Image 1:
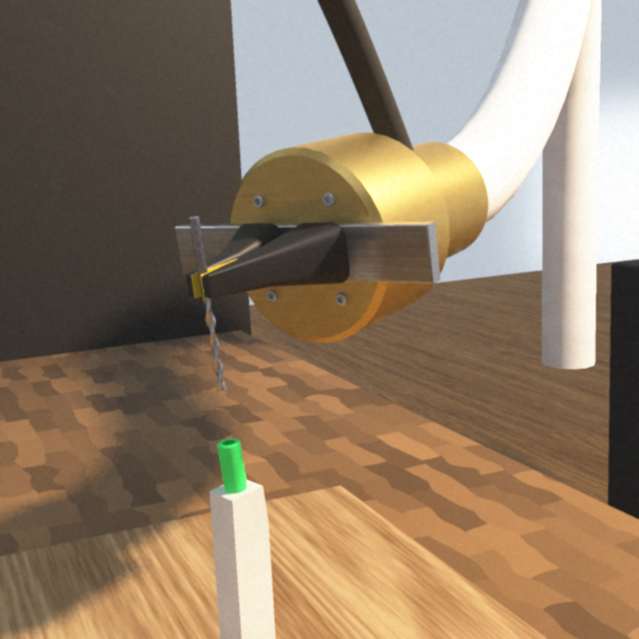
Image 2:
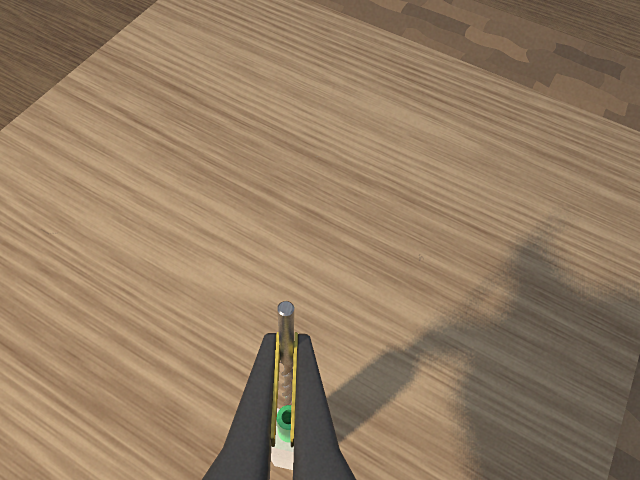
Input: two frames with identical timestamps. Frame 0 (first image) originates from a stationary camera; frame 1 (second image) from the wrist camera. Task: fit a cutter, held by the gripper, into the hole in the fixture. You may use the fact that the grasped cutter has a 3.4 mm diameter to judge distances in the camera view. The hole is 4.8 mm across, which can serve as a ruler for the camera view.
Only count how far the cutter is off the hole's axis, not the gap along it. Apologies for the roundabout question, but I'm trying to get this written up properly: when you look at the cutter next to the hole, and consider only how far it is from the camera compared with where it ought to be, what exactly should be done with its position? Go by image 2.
Move it farther from the camera
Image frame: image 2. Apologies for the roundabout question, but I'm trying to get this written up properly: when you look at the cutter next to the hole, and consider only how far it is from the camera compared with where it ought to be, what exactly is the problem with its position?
It's too close to the camera
